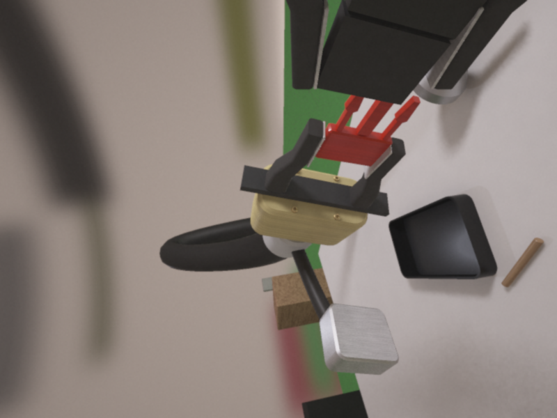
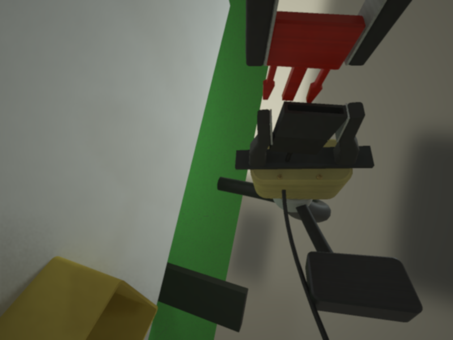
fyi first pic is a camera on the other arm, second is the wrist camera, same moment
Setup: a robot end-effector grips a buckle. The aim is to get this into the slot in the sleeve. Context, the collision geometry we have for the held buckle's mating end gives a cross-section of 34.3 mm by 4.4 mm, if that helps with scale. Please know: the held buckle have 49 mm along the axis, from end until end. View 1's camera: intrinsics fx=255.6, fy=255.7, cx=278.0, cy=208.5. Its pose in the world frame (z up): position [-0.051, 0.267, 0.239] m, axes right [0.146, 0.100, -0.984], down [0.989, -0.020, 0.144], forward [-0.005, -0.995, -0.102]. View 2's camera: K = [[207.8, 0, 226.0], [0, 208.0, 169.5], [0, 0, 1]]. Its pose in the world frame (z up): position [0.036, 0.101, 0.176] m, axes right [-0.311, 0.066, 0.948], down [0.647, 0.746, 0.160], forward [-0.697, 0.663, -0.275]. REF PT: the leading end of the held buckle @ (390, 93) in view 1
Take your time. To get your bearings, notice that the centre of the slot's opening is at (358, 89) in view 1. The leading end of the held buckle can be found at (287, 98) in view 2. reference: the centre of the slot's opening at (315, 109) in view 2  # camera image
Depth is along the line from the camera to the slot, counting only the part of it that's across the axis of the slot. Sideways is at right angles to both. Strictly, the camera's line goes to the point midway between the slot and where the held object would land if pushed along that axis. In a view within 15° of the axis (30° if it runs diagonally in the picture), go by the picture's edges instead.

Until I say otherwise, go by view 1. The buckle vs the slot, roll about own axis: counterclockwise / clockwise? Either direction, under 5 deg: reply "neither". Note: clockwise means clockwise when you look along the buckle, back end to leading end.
neither
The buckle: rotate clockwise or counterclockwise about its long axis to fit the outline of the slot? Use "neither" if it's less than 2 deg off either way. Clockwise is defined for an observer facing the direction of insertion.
neither
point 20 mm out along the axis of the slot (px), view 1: (338, 122)
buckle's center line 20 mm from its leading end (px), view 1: (367, 124)
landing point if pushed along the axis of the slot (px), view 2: (286, 101)
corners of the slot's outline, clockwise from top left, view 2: (287, 104), (343, 107), (344, 114), (287, 110)
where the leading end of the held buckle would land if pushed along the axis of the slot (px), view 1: (393, 89)
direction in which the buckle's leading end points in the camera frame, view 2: [-0.01, 0.38, 0.93]
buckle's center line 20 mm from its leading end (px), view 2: (297, 73)
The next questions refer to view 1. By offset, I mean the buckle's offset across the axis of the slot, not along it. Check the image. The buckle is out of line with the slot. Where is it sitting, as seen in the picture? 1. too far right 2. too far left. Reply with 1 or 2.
1
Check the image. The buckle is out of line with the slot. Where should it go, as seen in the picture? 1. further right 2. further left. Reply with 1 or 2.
2
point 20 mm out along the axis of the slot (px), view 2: (330, 84)
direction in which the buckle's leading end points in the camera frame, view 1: [0.23, -0.44, -0.87]
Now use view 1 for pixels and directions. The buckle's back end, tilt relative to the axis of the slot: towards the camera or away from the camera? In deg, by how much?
1 deg towards
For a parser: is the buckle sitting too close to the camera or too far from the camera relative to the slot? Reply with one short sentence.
It is too far from the camera.
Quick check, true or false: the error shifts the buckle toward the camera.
False
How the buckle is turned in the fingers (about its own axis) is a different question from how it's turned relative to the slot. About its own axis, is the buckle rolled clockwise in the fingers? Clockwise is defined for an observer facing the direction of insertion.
yes
